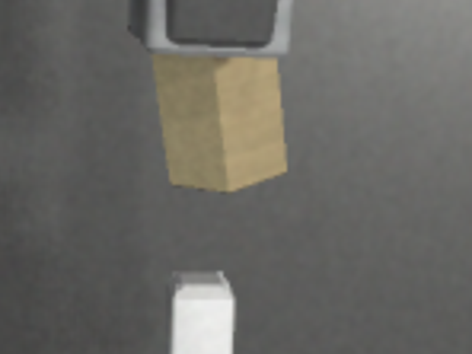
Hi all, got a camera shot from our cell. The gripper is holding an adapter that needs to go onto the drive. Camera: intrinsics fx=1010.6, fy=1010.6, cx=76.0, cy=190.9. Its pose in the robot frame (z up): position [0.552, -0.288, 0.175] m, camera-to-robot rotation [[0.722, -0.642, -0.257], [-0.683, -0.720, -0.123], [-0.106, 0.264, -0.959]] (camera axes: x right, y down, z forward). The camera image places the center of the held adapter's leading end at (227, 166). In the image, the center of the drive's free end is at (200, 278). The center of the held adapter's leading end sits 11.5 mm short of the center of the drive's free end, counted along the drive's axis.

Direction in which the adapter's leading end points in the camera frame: [0.17, 0.90, 0.41]
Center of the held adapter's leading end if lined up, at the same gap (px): (204, 168)
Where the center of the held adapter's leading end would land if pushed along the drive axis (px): (223, 275)

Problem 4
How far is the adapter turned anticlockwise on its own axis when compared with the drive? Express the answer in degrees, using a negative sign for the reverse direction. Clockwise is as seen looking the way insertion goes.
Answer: 23

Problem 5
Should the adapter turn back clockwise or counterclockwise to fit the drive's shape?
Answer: clockwise

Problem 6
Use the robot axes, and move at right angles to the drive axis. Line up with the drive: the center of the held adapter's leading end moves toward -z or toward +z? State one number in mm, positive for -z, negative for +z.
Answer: -1

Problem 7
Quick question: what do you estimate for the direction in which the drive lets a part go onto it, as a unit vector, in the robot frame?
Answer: [-0.69, -0.72, 0.03]

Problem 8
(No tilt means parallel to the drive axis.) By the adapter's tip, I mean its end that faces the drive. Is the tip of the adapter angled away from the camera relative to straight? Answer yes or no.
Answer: yes

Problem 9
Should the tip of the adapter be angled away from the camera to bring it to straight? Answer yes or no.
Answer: no

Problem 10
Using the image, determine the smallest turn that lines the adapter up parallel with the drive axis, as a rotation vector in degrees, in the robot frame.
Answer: [-8, 8, -9]
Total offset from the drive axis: 3 mm
